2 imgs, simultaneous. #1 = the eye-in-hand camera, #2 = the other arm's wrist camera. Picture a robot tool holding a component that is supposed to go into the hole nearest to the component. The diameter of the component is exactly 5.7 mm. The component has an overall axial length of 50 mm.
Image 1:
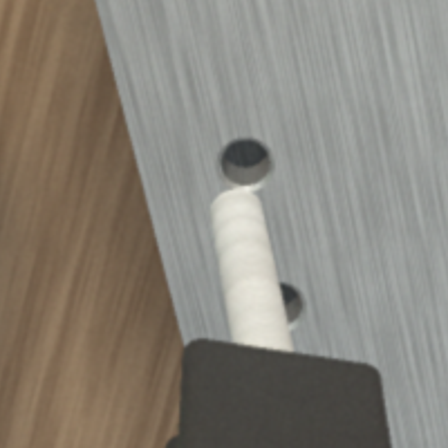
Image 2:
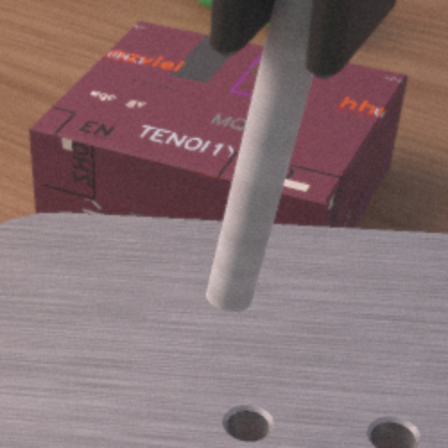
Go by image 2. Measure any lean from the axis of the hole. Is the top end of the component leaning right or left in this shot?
Right.

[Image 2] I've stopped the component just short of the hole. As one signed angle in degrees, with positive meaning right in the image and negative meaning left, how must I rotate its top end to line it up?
-8°

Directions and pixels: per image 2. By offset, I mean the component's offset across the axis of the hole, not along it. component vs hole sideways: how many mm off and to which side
4.1 mm, left

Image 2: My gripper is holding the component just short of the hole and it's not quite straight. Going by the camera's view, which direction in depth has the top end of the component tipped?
Away from the camera

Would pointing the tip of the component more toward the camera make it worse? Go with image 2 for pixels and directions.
Yes
